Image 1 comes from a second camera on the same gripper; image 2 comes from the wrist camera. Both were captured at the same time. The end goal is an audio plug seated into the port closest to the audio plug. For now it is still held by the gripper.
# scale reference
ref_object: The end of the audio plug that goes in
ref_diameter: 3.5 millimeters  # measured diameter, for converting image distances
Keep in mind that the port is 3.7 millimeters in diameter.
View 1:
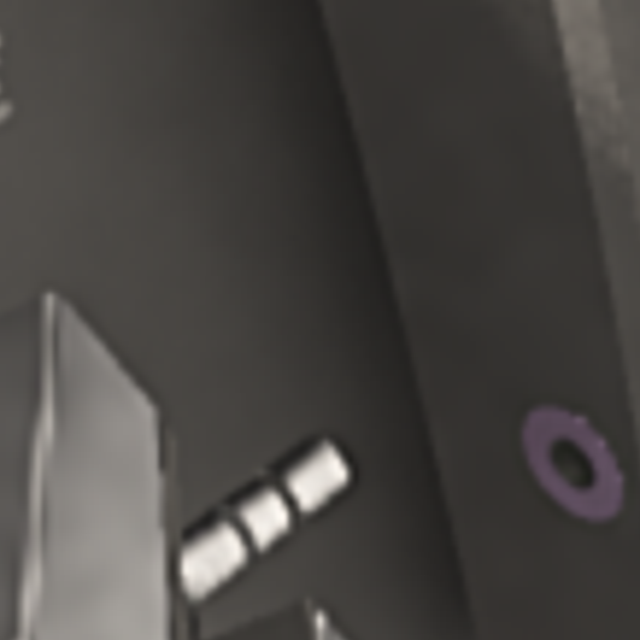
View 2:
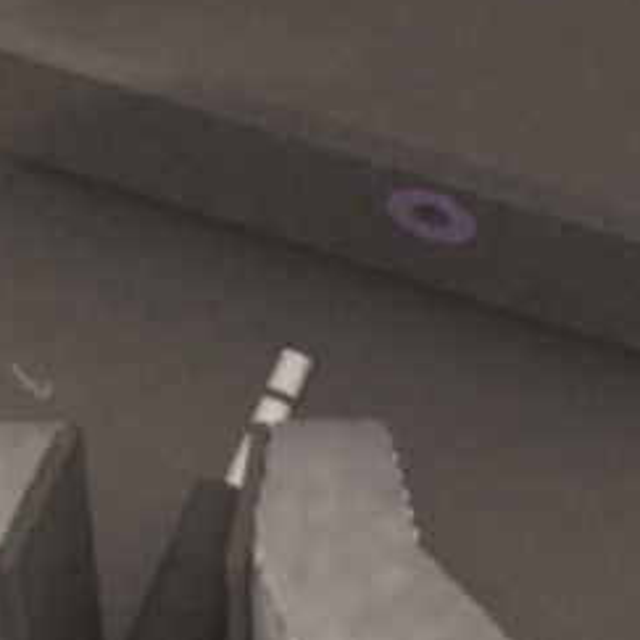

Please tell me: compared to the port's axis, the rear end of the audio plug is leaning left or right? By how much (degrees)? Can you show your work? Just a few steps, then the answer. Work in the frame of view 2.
Tip at (298, 356)
20 mm back along its center line: (208, 564)
If it were straight, that would be at (214, 571)
The difference has a component of 7.7 px left
At about 12.28 px/mm, that's 7.7 / 12.28 = 0.6 mm
Its rear end leans asin(0.6 / 20) = 2° that way, so its tip points right
=> left, 2°
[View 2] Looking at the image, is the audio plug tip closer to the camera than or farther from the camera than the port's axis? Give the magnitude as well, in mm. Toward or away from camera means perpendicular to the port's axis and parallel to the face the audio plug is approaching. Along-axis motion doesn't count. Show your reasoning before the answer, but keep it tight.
View 2: tip at (298, 356), port at (431, 215)
View 1: tip at (328, 459), port at (572, 463)
Let g be the gap along the axis, d the offset away from view 2's camera, and s the offset to the right in view 2
s ≈ -6.3 mm
In view 2 it looks 14.7 mm out along the axis: 0.89 g + 0.46 d + 0.01 s = 14.7
In view 1 it looks -8.6 mm across the axis (down is positive): -0.78 d + 0.63 s = -8.6
Solving: g = 13.5 mm, d = 5.9 mm
=> farther, 5.9 mm
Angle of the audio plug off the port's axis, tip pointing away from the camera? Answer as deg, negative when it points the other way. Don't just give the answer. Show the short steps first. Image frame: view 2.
Tip at (298, 356)
20 mm back along its center line: (208, 564)
If it were straight, that would be at (214, 571)
The difference has a component of 3.2 px closer to the camera
At about 2.38 px/mm, that's 3.2 / 2.38 = 1.3 mm
Its rear end leans asin(1.3 / 20) = 4° that way, so its tip points farther from the camera
=> 4
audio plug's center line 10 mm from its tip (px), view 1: (204, 554)
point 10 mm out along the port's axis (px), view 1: (458, 553)
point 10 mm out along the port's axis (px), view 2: (392, 320)
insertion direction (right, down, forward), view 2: [0.34, -0.91, 0.23]
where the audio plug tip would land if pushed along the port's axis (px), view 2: (351, 219)
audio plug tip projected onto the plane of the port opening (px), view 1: (490, 342)
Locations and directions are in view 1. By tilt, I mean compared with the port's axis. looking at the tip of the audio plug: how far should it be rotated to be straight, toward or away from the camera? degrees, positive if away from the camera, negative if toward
-4°
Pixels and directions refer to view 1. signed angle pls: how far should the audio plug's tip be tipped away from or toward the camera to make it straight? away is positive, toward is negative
-4°
